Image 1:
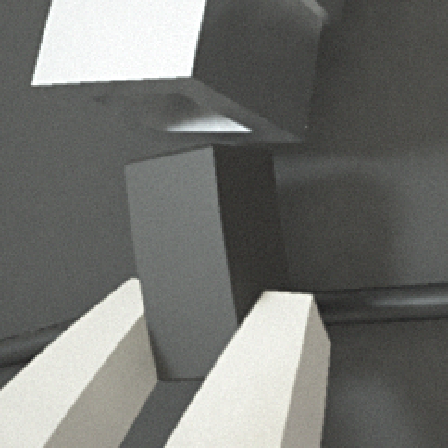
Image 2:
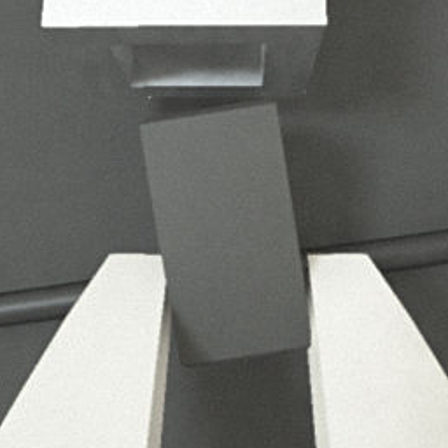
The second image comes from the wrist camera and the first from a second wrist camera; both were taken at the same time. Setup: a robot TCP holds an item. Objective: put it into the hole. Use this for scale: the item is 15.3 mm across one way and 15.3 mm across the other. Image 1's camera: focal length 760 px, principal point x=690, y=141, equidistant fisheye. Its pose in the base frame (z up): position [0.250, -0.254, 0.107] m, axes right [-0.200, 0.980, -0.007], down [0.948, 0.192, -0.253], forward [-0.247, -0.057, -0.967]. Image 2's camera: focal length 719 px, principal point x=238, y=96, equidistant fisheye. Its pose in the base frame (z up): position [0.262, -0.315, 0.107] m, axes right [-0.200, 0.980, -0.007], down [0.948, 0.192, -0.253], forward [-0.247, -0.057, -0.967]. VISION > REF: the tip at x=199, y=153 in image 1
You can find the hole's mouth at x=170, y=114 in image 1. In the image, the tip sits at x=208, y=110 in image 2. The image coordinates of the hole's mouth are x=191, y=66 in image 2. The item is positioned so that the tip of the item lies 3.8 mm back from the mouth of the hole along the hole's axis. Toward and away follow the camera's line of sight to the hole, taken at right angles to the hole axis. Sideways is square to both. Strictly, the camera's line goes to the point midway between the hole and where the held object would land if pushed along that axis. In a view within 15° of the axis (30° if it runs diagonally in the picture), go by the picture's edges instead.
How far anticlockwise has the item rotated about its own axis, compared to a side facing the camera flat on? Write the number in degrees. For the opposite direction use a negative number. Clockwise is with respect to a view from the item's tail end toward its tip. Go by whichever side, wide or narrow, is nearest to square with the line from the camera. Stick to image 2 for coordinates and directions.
1
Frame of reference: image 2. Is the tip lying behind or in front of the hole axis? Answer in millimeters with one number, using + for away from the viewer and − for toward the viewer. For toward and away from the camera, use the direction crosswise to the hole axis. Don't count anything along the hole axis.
6
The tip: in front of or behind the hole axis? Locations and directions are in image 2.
behind
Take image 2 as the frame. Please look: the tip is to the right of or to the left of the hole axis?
right
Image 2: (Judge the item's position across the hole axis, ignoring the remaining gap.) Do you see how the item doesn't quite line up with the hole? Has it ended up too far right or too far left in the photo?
It's ended up too far right.
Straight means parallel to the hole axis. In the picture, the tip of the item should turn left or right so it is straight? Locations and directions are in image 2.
right
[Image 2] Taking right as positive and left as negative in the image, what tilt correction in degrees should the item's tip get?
10°
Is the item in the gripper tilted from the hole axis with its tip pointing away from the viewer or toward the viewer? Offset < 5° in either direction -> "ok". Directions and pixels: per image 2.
toward
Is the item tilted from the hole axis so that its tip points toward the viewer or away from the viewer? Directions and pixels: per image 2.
toward
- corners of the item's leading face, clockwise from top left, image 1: x=130, y=159, x=210, y=142, x=265, y=148, x=189, y=163
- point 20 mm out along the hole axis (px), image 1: x=150, y=268
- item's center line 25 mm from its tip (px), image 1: x=226, y=339
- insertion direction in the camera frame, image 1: [0.00, -0.97, 0.25]
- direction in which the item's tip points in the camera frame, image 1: [-0.16, -0.99, 0.05]
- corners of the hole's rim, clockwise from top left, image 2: x=108, y=44, x=265, y=43, x=261, y=85, x=131, y=86
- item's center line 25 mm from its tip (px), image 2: x=240, y=310
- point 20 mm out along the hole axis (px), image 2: x=189, y=242
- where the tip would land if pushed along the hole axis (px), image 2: x=208, y=80
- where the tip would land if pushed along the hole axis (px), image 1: x=203, y=126
